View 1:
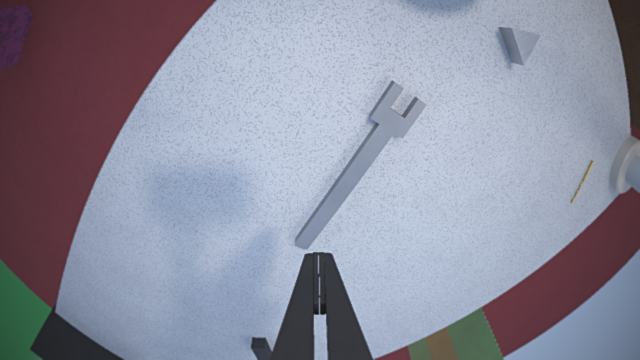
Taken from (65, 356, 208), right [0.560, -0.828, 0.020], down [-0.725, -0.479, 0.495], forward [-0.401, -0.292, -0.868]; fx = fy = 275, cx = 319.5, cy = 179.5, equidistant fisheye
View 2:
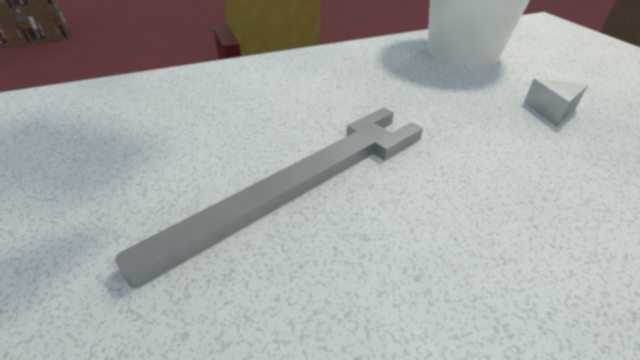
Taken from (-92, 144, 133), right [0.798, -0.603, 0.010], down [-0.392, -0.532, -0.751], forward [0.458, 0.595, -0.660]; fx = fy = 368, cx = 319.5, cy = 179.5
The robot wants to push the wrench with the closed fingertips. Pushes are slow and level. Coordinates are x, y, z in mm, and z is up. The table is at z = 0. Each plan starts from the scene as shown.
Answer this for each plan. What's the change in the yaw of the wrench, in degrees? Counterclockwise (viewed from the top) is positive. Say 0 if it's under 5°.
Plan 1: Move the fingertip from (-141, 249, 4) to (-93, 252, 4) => 0
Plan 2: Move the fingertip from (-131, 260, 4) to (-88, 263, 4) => 0
